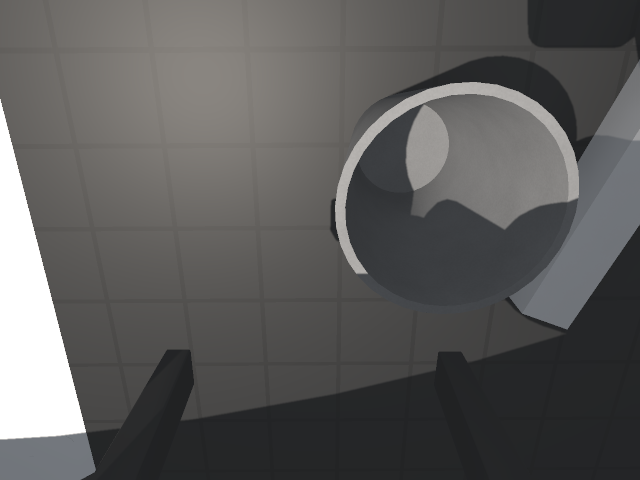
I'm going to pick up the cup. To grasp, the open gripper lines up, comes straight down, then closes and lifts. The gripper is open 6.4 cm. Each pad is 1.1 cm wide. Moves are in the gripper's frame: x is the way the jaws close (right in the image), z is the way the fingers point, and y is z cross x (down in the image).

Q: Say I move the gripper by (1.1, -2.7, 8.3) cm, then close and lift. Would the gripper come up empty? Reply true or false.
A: false
